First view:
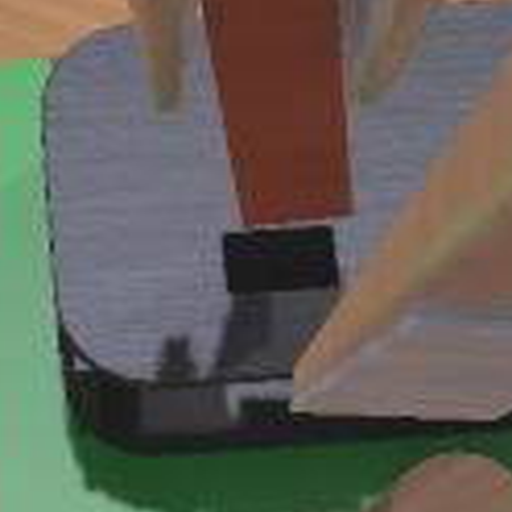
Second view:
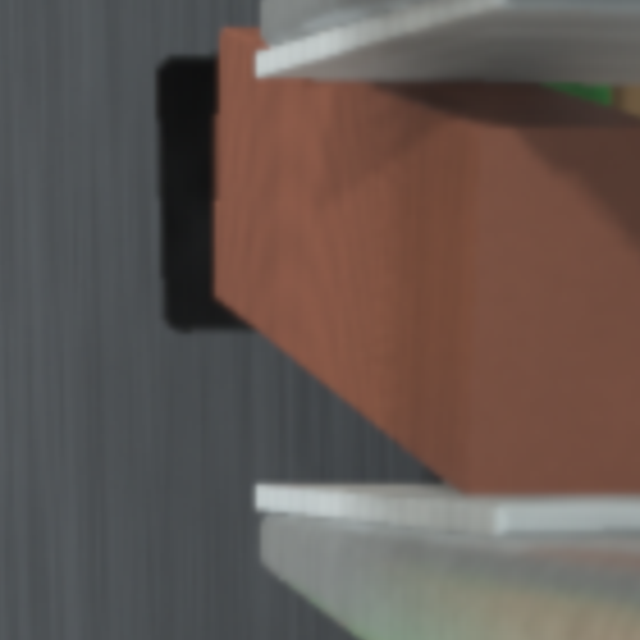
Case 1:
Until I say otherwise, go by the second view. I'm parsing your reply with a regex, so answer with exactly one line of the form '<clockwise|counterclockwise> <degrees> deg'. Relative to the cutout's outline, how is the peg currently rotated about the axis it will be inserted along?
clockwise 2 deg

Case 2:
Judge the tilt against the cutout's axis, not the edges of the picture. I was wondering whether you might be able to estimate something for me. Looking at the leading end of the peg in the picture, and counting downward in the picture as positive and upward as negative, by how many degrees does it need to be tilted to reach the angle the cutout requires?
+8°

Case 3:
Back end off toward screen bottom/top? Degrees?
Toward screen bottom, 8°

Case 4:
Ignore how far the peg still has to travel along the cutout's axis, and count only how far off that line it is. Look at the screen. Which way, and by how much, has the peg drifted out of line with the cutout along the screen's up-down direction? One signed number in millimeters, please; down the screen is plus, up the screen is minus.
-0.7 mm

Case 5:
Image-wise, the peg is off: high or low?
High
